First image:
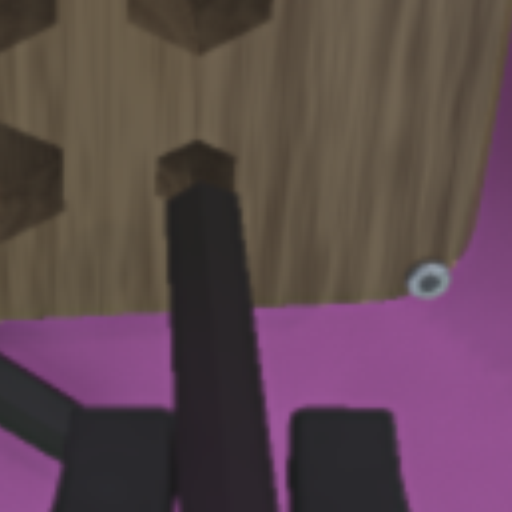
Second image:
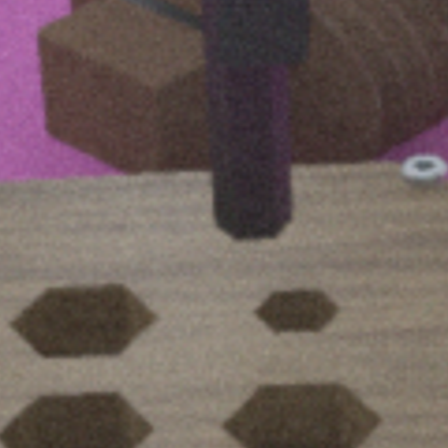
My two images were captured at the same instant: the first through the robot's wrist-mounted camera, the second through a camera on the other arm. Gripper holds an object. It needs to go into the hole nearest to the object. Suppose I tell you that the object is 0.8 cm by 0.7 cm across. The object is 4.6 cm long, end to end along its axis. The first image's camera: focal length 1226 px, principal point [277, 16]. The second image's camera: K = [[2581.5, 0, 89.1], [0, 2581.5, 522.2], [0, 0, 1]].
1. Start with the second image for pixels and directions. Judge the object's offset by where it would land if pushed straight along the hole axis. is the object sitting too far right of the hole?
no
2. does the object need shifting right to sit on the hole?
yes
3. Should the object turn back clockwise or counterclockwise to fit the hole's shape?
clockwise
